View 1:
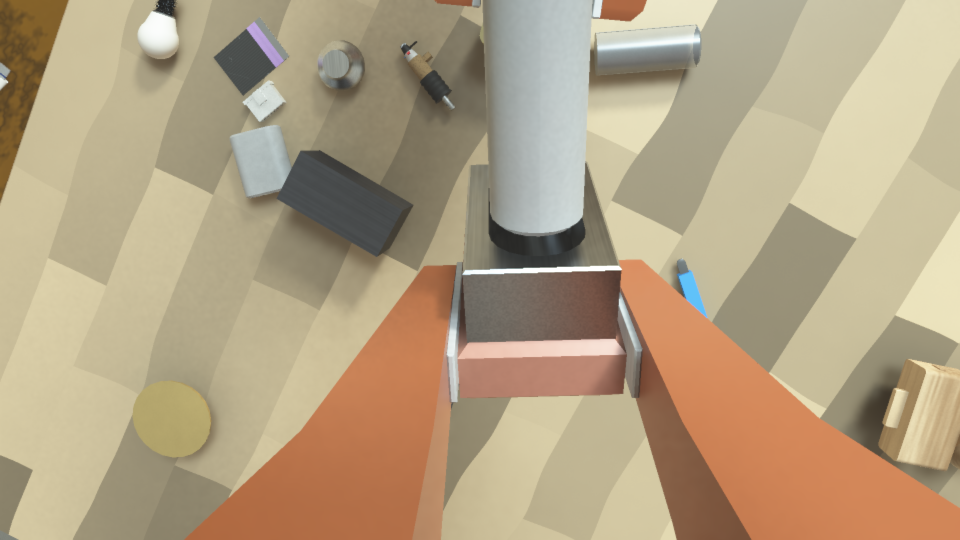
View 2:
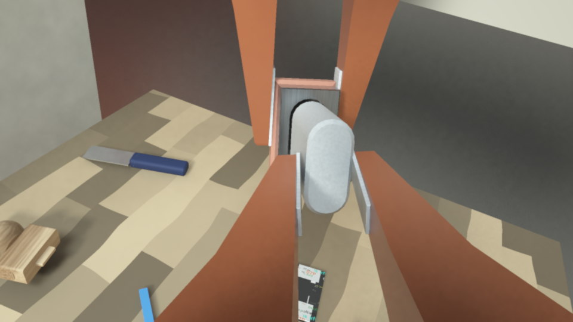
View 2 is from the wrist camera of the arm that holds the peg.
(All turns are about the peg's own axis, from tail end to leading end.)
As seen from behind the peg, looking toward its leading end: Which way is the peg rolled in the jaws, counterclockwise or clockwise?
clockwise

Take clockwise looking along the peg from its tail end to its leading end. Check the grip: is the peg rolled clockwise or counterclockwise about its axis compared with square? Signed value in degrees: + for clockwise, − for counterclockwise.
6
